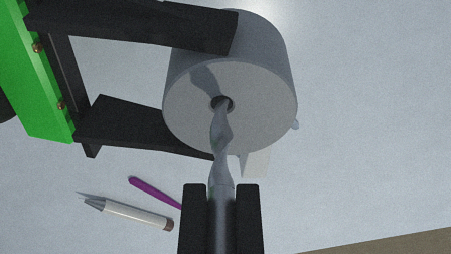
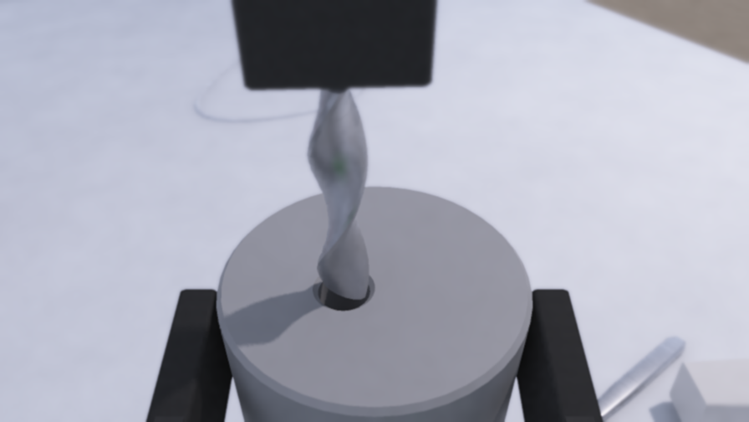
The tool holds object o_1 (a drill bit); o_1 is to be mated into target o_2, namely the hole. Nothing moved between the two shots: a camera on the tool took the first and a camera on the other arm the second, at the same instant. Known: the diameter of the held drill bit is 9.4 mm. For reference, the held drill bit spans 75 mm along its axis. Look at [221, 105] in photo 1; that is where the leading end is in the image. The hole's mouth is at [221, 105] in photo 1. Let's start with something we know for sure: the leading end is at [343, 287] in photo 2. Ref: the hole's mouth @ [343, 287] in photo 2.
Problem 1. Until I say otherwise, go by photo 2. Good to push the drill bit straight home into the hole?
Yes. It's lined up and straight, so push it straight in.
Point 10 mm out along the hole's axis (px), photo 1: [221, 122]
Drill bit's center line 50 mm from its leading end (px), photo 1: [221, 213]
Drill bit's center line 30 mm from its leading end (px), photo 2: [337, 147]
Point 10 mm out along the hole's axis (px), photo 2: [342, 247]
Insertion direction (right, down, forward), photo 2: [0.00, 0.79, 0.61]
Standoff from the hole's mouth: 0.2 mm
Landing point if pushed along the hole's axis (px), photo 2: [343, 287]
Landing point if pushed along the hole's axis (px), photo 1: [221, 105]
